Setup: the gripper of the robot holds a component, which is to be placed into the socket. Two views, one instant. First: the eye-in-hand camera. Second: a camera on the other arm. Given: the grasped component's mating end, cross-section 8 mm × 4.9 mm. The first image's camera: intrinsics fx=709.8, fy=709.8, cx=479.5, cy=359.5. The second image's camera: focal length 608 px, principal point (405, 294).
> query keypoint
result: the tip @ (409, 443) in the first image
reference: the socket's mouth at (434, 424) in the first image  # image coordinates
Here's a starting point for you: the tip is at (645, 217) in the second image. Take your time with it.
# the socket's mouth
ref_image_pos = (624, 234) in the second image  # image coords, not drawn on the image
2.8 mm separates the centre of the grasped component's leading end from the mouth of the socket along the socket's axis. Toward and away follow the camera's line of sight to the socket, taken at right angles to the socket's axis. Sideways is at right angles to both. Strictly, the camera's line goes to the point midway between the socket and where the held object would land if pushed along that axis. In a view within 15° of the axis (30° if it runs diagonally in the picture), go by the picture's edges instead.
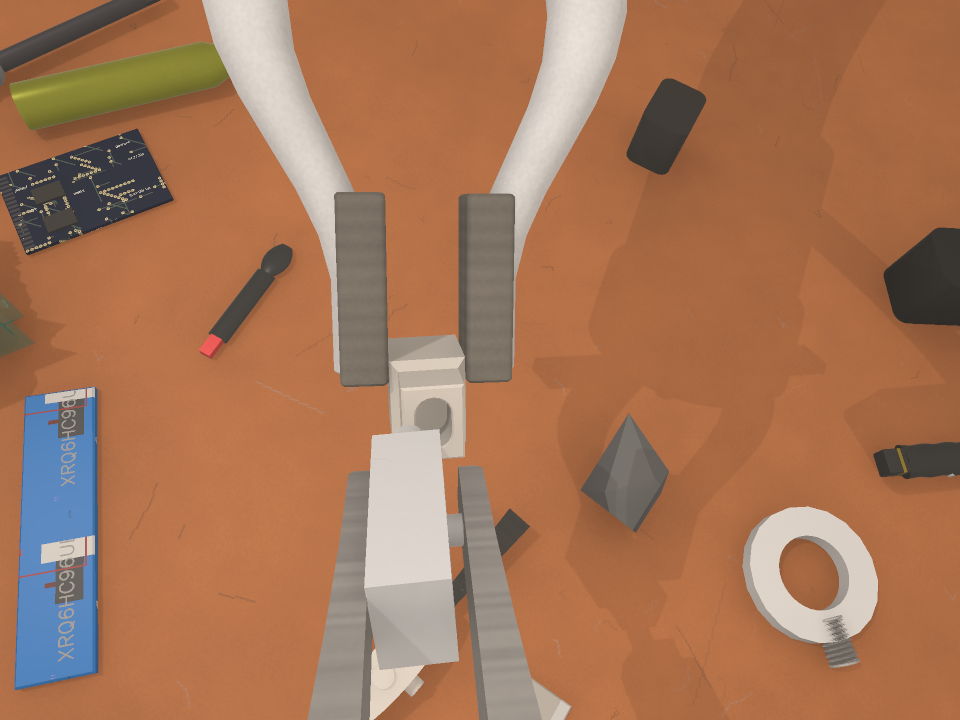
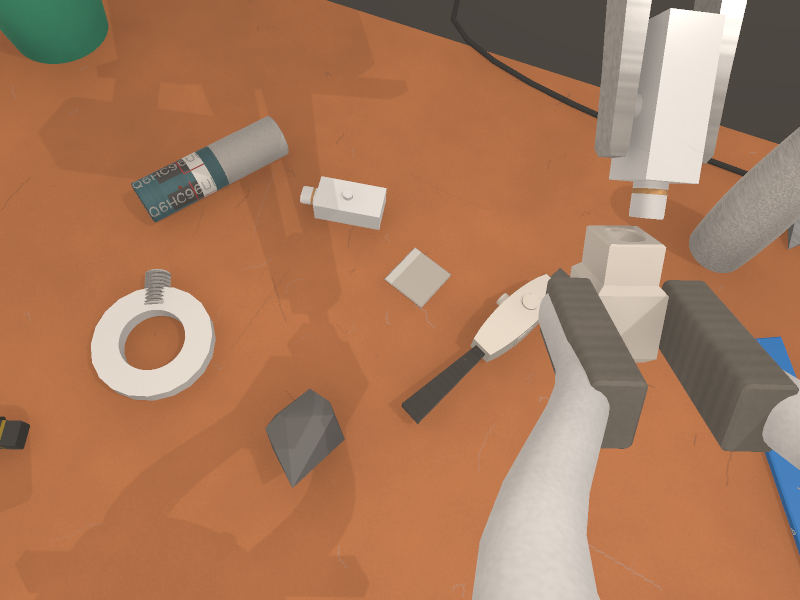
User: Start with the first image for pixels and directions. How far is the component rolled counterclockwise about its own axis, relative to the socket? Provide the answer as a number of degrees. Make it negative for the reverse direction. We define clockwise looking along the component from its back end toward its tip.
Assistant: +4
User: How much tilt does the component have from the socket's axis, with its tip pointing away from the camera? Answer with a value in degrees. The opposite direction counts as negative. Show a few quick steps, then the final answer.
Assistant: If it were straight, the component would be seen about 27° from end-on
It's seen about 38° from end-on
Its back end leans 38 - 27 = 11° farther from the camera, so its tip points closer to the camera
Answer: -11
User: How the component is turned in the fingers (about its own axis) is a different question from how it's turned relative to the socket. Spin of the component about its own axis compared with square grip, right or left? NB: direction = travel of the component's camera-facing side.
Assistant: left
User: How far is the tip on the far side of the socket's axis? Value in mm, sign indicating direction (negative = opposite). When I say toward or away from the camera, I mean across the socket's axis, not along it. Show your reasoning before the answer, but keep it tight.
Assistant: The first image: tip at (409, 443), socket at (434, 424)
The second image: tip at (645, 217), socket at (624, 234)
Let g be the gap along the axis, d the offset away from the first image's camera, and s the offset to the right in the first image
s ≈ -4.5 mm
In the first image it looks 2.0 mm out along the axis: 0.43 g + 0.9 d + 0.04 s = 2.0
In the second image it looks 3.6 mm out along the axis: 0.97 g + 0.22 d - 0.13 s = 3.6
Solving: g = 2.9 mm, d = 1.1 mm
Answer: +1.1
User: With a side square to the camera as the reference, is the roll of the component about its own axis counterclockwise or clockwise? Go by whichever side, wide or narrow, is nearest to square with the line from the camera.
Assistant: counterclockwise
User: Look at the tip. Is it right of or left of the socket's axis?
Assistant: left
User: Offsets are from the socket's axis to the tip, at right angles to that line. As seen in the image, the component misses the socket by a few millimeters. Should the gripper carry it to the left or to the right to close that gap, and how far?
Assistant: To the right, 4.5 mm
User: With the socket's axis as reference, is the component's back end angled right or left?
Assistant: left
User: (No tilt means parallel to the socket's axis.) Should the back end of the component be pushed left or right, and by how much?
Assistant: Right, 5°
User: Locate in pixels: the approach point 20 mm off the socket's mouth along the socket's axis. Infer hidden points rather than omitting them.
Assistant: (448, 483)
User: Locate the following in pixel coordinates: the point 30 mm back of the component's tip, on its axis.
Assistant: (413, 589)
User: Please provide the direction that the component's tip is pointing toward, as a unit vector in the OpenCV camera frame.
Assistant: [-0.10, -0.52, 0.85]
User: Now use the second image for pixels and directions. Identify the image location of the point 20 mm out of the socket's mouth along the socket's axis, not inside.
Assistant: (642, 127)
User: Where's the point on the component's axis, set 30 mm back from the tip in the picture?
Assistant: (669, 54)
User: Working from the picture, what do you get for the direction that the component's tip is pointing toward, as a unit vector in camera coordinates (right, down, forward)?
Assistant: [-0.08, 0.98, 0.18]
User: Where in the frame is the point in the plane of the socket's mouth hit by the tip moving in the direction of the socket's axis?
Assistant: (643, 232)
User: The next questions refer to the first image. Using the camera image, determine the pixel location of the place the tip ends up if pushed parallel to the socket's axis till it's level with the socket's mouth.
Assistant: (408, 435)
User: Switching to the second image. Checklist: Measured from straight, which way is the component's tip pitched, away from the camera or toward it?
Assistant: The tip is pitched 12° toward the camera.
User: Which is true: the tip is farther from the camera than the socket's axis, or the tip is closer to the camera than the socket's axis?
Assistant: farther
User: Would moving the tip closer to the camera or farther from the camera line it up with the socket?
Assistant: closer
